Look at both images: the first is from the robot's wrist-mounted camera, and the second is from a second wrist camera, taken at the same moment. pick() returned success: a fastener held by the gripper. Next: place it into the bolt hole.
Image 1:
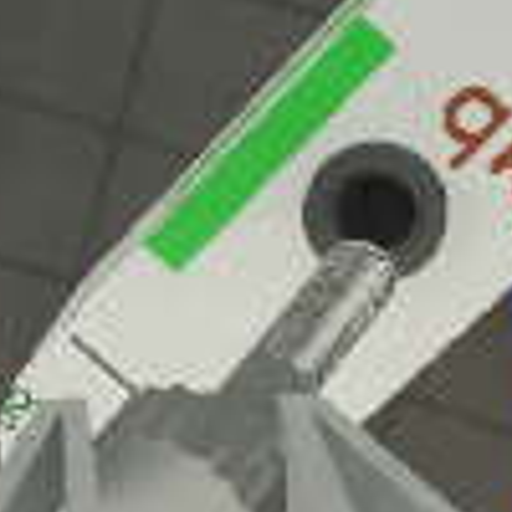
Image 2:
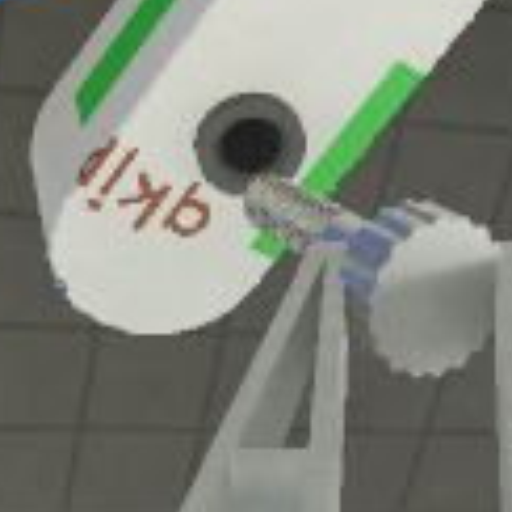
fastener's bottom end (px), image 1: (363, 270)
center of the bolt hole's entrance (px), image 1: (373, 217)
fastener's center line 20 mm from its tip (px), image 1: (243, 420)
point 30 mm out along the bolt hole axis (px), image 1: (322, 364)
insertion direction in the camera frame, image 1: [0.27, -0.42, 0.87]
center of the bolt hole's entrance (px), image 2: (252, 150)
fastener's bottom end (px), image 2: (267, 201)
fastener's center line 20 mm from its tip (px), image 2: (370, 259)
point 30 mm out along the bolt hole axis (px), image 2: (317, 322)
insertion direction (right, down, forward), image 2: [-0.28, -0.60, 0.75]
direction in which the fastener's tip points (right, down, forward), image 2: [-0.54, -0.32, 0.78]
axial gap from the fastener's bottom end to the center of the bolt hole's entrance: 10.5 mm
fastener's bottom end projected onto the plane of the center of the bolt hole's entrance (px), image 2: (247, 146)
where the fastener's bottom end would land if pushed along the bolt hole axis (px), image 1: (379, 224)

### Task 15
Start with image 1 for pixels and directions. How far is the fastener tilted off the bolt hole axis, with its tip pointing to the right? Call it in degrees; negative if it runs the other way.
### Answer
+13

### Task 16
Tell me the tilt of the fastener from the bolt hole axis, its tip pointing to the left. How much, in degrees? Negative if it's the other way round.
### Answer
-13

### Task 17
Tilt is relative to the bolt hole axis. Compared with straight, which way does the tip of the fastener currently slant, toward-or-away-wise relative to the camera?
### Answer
Toward the camera

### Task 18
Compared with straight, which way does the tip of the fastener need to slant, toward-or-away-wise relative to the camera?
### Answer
Away from the camera

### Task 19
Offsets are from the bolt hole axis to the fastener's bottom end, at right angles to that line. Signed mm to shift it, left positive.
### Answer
0.6 mm

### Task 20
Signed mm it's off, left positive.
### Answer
-0.6 mm

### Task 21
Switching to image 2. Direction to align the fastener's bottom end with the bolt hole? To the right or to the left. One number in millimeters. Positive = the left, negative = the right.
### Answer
-0.4
